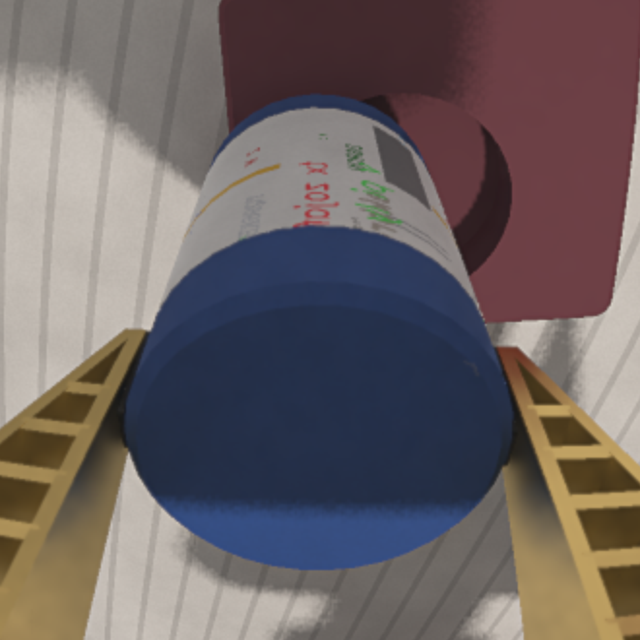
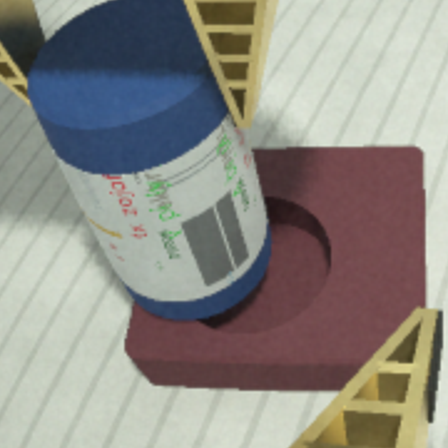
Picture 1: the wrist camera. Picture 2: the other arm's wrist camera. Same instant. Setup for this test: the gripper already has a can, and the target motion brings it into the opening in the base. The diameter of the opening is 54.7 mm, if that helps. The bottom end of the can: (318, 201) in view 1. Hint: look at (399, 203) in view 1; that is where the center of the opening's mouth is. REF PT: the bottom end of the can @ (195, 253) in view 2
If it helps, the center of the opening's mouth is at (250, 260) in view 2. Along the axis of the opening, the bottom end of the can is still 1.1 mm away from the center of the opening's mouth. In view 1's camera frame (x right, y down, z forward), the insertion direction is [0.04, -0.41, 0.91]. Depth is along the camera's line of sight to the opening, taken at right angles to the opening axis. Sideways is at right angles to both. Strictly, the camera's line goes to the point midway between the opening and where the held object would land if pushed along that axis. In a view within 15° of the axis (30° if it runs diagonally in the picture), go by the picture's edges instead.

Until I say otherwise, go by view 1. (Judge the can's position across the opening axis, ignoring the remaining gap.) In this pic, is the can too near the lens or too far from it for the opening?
Too near
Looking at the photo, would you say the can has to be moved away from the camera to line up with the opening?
Yes
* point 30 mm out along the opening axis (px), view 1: (409, 266)
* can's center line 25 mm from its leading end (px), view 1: (318, 250)
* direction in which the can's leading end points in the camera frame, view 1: [0.01, -0.39, 0.92]
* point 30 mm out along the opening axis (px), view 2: (229, 203)
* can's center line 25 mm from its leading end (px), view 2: (177, 206)
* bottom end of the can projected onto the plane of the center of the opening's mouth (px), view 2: (196, 255)
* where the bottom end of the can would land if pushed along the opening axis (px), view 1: (318, 199)
